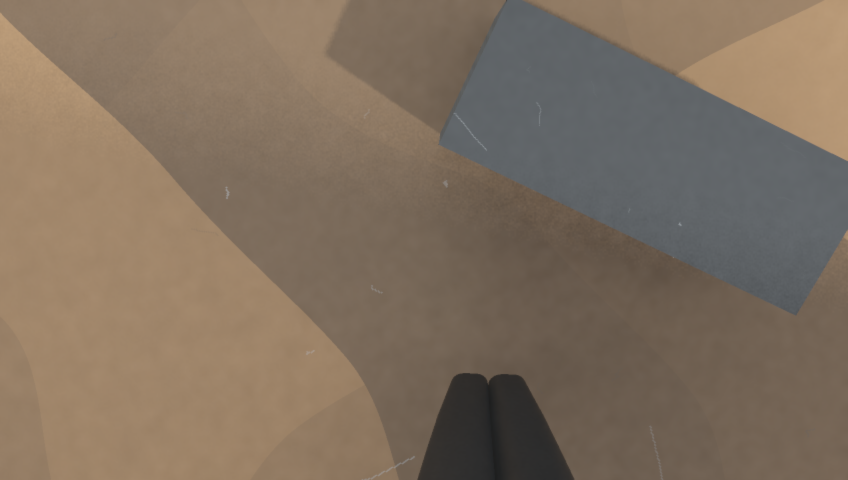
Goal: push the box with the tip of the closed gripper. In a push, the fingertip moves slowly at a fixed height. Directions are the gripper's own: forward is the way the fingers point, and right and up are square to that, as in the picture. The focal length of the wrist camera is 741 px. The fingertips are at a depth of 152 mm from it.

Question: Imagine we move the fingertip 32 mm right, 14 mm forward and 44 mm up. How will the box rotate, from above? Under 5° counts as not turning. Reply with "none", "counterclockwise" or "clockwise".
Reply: counterclockwise
